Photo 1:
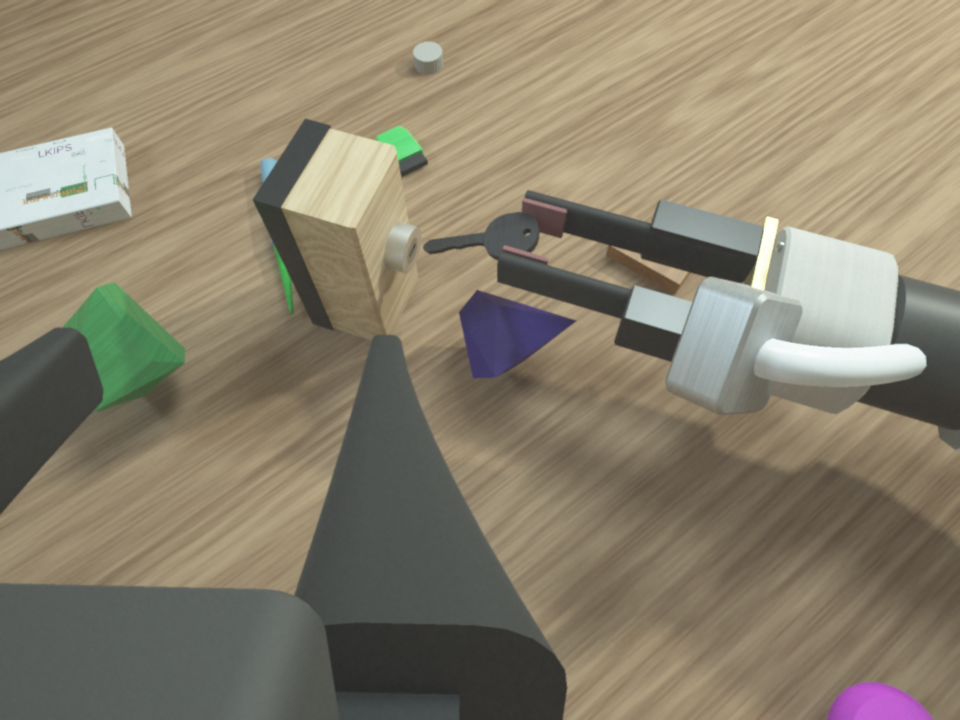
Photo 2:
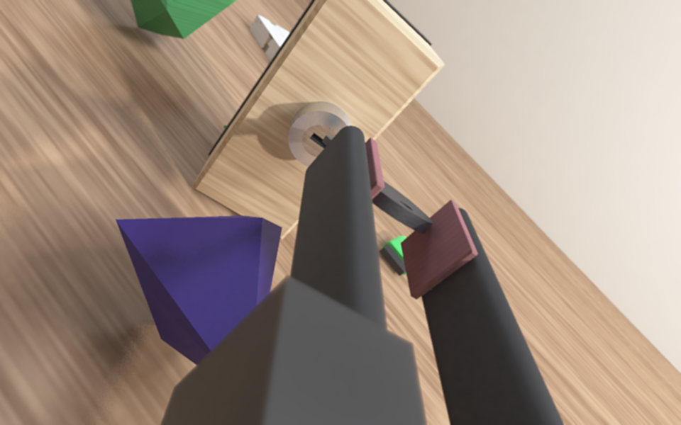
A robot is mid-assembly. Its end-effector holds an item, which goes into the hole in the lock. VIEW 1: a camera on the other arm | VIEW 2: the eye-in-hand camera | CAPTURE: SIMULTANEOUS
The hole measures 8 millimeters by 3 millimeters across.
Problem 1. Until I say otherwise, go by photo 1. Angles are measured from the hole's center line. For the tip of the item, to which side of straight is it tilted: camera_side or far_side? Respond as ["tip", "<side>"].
["tip", "far_side"]

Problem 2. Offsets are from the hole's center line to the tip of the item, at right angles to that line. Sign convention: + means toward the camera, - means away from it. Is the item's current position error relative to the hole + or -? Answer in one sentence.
The error is +.

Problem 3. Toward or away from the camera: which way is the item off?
Toward the camera

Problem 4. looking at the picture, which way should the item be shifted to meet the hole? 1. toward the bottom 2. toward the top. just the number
1

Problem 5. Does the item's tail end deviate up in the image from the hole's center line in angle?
yes
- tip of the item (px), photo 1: [424, 247]
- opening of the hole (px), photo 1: [412, 250]
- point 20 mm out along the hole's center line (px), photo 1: [449, 261]
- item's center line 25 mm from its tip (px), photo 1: [472, 241]
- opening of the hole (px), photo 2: [320, 141]
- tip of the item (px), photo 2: [328, 139]
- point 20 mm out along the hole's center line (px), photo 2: [317, 167]
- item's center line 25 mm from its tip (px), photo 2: [357, 168]
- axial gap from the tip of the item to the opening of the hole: 6.7 mm
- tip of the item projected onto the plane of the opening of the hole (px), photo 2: [328, 132]
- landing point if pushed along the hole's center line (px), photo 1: [411, 244]

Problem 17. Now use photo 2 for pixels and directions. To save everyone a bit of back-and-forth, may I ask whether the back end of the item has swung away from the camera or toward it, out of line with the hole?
Toward

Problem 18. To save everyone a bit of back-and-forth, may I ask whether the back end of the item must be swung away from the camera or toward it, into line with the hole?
Away
